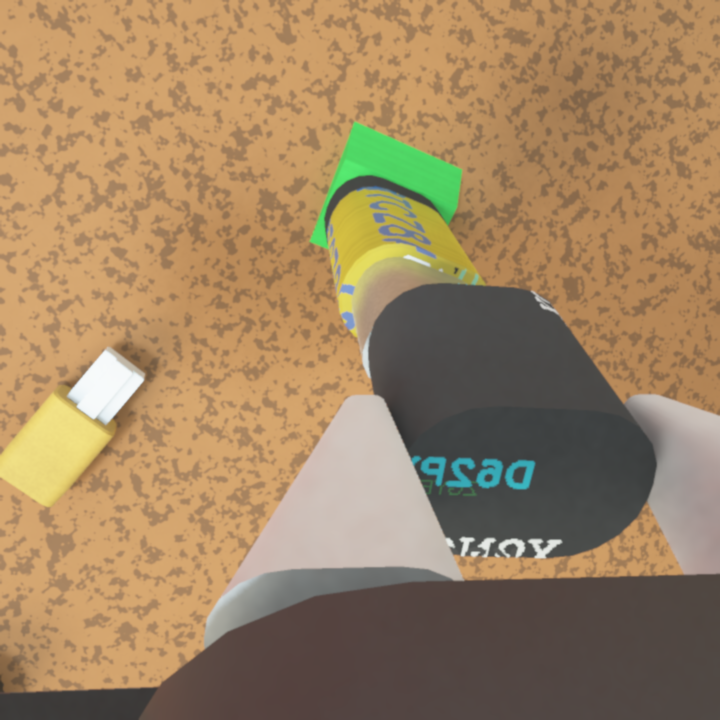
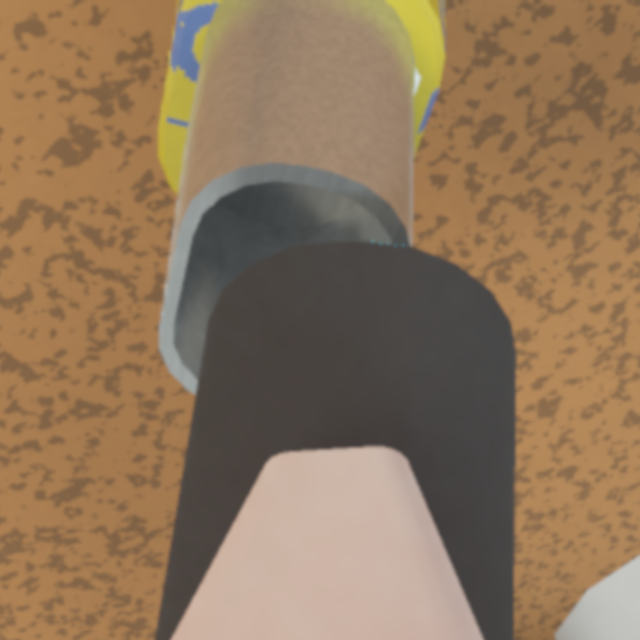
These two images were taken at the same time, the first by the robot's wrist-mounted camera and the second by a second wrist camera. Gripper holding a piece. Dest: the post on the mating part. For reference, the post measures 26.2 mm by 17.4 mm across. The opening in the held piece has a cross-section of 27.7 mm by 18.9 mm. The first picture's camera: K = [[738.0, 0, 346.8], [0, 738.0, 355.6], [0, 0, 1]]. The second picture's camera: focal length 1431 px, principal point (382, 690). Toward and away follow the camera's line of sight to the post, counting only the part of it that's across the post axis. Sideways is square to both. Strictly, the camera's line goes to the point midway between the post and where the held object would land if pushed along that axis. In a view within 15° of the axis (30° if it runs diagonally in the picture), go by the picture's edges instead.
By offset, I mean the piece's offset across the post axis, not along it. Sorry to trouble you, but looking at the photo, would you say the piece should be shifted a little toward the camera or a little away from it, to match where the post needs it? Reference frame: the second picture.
toward
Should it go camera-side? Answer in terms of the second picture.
Yes.
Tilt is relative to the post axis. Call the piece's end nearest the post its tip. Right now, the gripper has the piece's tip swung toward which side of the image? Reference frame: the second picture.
Right
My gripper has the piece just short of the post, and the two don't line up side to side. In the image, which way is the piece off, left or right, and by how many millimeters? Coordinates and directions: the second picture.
Right, 6.9 mm
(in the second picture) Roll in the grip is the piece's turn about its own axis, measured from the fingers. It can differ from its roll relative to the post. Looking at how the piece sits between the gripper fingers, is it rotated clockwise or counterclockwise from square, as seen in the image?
Clockwise
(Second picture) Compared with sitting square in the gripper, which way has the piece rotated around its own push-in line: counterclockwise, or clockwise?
It has rotated clockwise, by 3 degrees.
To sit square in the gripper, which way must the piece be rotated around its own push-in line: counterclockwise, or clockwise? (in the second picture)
It must be rotated counterclockwise, by 3 degrees.
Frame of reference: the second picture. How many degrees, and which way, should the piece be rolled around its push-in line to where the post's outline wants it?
18° clockwise.
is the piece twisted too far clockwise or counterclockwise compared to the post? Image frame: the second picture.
counterclockwise
